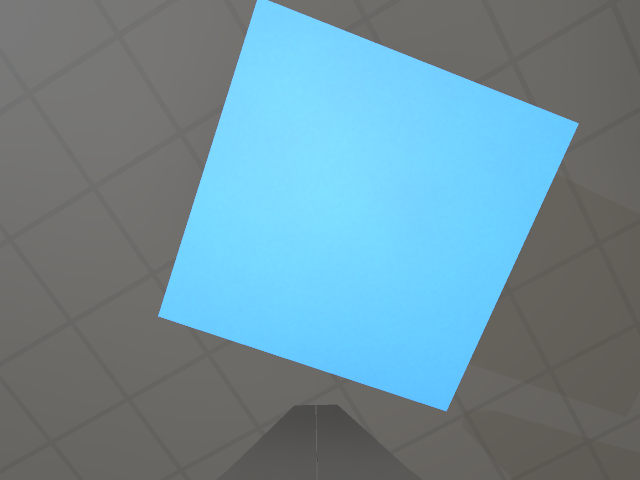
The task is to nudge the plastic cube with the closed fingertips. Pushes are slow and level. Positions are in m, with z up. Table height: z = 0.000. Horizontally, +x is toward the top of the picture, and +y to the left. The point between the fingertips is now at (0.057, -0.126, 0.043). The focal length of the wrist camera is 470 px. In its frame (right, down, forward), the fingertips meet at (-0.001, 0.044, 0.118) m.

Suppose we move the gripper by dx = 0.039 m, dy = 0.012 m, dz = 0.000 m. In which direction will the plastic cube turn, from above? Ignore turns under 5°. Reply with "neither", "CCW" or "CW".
CW
